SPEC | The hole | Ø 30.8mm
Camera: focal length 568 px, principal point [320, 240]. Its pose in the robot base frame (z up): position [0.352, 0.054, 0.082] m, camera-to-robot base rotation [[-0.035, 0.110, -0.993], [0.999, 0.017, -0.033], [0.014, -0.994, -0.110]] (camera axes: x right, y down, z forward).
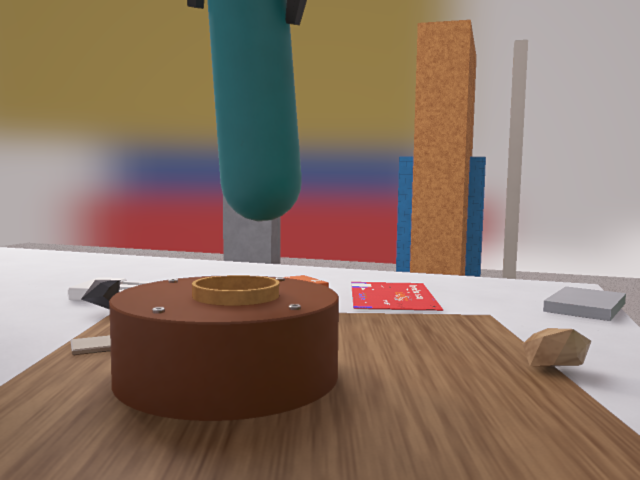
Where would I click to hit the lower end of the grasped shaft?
[264, 220]
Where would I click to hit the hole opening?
[236, 282]
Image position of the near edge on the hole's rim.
[235, 290]
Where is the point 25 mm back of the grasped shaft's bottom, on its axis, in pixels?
[259, 154]
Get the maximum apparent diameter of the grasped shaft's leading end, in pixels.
16
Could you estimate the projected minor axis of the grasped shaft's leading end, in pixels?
1
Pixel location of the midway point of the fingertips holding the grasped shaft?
[242, 15]
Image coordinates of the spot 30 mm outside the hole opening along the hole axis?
[235, 204]
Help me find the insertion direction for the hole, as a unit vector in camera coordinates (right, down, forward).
[-0.01, 0.99, 0.11]
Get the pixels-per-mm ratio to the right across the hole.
2.6
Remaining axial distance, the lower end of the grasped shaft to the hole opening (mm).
24.4 mm
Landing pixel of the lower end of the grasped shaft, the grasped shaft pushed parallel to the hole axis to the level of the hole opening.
[264, 284]
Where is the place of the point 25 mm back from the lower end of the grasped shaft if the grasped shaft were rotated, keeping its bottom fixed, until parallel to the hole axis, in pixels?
[264, 153]
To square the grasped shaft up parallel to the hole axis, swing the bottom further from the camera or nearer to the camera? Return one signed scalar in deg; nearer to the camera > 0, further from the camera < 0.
-8
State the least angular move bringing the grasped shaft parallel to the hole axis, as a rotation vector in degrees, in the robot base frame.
[-5, 8, 0]
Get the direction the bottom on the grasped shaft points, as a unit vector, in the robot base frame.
[0.13, 0.09, -0.99]
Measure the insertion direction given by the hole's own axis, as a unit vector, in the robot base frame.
[0.00, 0.00, -1.00]
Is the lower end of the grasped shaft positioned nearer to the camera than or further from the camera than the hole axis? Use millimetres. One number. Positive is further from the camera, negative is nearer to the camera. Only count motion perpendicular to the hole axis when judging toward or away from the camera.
-5.2
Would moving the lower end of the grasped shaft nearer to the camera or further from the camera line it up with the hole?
further
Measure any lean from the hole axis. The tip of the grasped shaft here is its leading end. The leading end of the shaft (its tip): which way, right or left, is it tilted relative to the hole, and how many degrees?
Right, 4°
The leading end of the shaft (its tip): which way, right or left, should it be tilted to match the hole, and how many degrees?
Left, 4°
